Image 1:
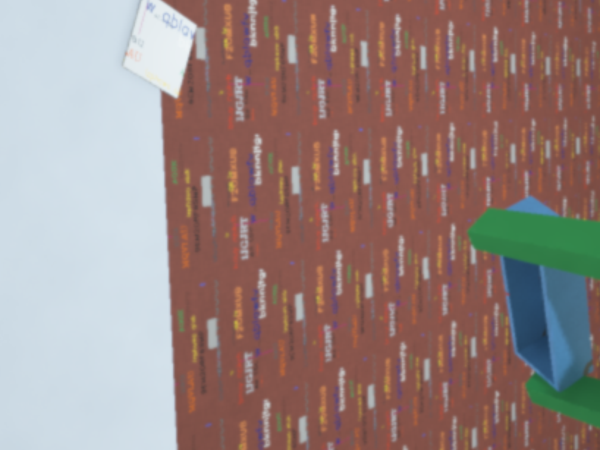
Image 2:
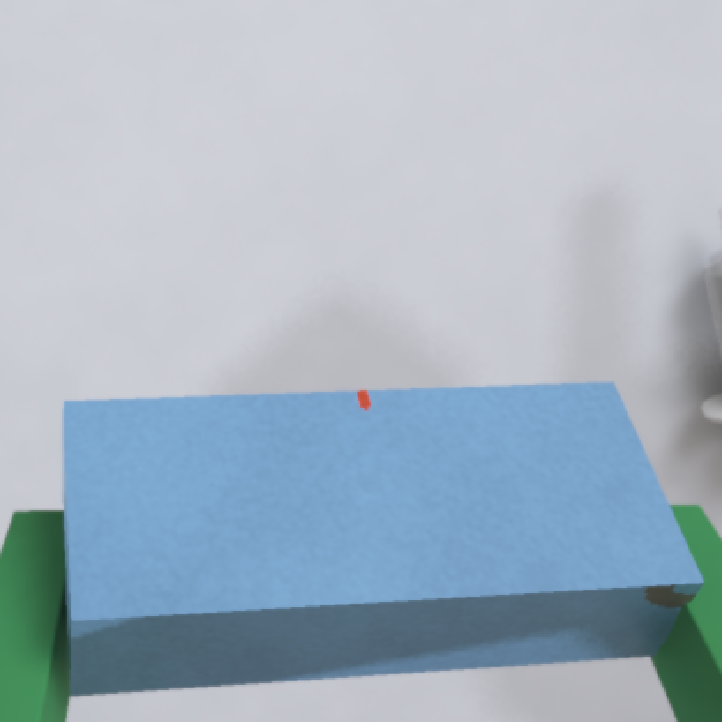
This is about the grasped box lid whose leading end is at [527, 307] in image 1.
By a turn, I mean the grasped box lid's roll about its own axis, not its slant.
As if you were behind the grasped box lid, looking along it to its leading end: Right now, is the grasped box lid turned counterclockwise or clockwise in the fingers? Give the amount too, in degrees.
7° counterclockwise
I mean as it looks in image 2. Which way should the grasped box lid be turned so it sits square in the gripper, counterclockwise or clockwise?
Clockwise
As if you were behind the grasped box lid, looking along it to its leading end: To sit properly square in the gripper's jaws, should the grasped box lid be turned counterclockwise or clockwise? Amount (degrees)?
7° clockwise
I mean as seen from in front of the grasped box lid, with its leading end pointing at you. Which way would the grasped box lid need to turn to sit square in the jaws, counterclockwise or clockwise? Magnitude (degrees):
7° counterclockwise
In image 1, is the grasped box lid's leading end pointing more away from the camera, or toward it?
Toward
